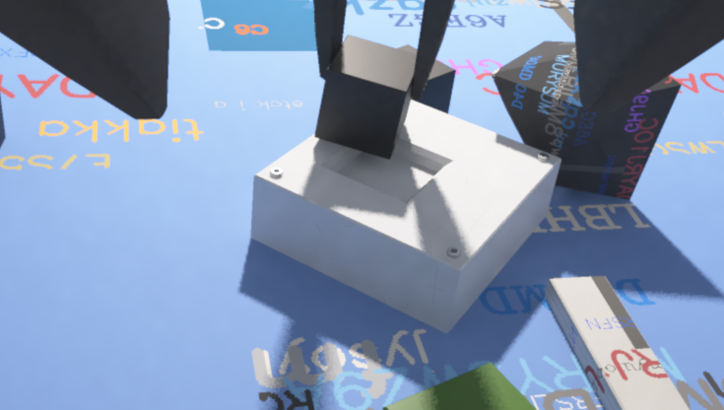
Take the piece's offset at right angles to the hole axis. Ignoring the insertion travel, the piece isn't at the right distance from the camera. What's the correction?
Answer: Bring it closer to the camera.
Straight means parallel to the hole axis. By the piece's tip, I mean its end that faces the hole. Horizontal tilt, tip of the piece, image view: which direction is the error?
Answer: Left
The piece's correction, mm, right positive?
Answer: 11.5 mm
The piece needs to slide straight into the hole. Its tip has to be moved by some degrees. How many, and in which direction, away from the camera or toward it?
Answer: 2 degrees, toward the camera.
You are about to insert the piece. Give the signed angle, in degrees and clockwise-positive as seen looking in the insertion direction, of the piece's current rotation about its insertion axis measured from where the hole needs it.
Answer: -18°
